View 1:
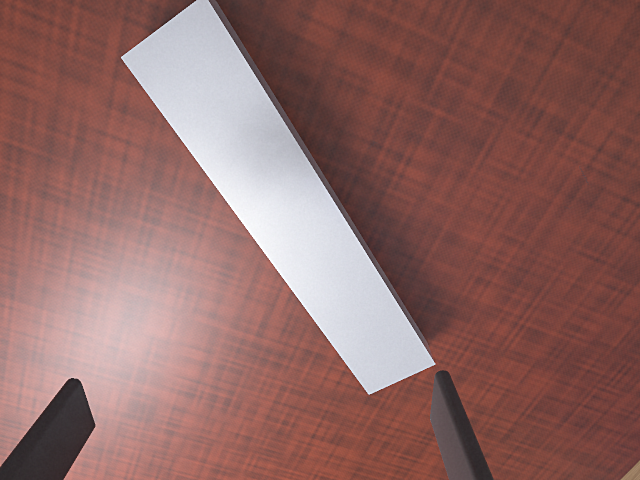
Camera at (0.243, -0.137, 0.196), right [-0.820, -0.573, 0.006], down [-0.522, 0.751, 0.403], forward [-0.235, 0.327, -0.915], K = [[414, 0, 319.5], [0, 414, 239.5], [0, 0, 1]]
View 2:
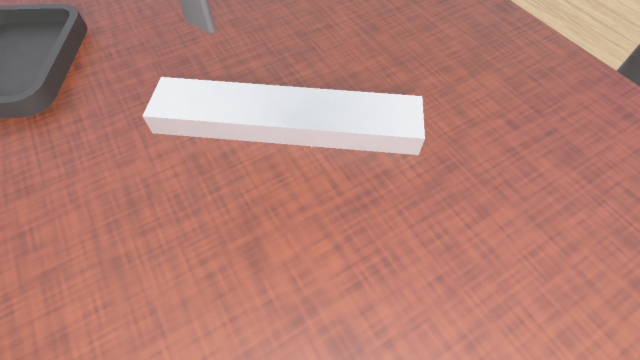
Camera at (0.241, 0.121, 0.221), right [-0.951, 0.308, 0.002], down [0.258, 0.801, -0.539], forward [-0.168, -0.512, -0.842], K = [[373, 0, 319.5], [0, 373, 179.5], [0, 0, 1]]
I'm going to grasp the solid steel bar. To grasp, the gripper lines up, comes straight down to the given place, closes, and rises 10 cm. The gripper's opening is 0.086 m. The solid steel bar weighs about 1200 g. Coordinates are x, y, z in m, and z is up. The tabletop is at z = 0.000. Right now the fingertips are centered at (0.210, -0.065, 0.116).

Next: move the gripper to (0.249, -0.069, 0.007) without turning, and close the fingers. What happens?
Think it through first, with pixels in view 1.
Open fingertips: (133, 182) and (316, 178)
Their height above the table: 0.007 m
Way in: a finger hits the solid steel bar at (320, 201).
Answer: A finger hits the solid steel bar on the way in.
